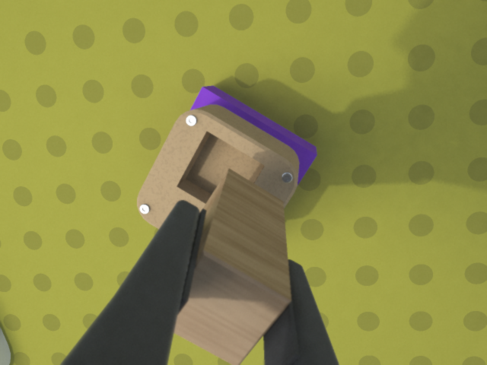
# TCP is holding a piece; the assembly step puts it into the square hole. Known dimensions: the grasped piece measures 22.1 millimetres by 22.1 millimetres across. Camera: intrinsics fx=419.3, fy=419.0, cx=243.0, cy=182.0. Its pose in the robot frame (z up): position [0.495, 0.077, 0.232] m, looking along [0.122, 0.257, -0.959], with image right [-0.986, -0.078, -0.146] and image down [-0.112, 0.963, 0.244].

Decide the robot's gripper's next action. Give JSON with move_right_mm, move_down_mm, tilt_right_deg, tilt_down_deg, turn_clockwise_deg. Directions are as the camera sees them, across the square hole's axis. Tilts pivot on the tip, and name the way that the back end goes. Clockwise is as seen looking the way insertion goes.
{"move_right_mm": -9.6, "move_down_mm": -8.5, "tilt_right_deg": -5, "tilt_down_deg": -5, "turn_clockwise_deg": -3}
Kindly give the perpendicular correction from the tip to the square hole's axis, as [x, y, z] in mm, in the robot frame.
[10.3, -7.7, 0.0]
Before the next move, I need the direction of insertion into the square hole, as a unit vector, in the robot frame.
[0.00, 0.00, -1.00]
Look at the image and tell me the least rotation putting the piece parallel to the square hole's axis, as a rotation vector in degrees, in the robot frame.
[4, 5, 0]
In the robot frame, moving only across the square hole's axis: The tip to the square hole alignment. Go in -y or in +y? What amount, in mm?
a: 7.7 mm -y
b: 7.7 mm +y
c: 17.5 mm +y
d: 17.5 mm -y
a
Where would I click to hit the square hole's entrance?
(219, 176)
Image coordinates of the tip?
(239, 209)
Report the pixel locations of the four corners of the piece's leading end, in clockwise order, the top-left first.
(229, 170), (280, 201), (248, 245), (199, 216)
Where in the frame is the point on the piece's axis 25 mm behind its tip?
(233, 241)
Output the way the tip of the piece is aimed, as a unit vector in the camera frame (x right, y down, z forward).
[0.06, -0.33, 0.94]
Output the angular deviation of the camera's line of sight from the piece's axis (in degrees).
23°
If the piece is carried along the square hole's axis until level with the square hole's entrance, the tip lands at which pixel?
(244, 198)
